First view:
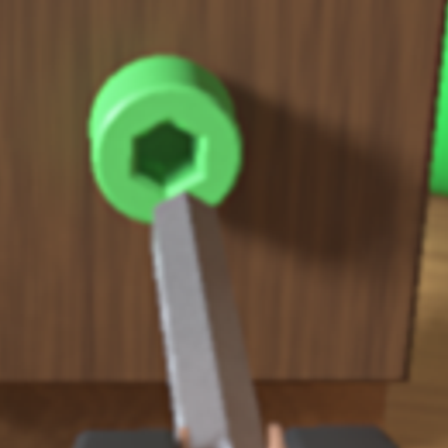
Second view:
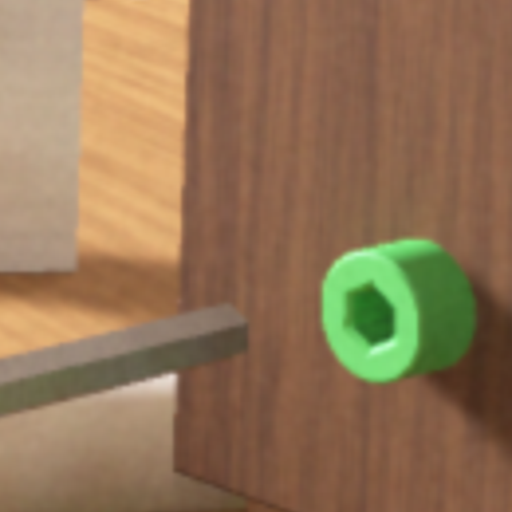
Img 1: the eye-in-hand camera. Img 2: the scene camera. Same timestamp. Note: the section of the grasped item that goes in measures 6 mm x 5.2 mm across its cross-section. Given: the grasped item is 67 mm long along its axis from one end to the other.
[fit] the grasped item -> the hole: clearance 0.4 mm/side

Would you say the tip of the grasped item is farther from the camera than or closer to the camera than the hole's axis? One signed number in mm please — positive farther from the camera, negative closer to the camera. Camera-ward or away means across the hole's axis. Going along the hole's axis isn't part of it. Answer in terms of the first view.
-2
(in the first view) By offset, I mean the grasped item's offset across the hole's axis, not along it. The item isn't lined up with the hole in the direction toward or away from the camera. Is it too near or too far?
Too near
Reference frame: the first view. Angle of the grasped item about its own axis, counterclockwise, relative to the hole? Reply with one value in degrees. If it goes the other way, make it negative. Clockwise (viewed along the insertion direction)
1
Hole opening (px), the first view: (167, 157)
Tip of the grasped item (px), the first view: (183, 221)
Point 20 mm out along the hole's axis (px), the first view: (181, 245)
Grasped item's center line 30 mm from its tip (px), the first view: (212, 391)
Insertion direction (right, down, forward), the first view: [0.00, -0.53, 0.84]
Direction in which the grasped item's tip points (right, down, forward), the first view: [0.00, -0.53, 0.84]
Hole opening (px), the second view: (369, 318)
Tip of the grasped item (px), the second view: (231, 331)
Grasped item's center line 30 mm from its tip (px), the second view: (6, 386)
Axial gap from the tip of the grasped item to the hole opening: 20 mm
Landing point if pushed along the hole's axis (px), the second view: (370, 296)
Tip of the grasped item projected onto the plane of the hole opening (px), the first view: (168, 134)
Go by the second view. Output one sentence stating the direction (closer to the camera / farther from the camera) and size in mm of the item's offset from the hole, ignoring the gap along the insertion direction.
The item is 1 mm closer to the camera.
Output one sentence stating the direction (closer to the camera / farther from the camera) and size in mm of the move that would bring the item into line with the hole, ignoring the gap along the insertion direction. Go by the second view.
Move it 1 mm farther from the camera.
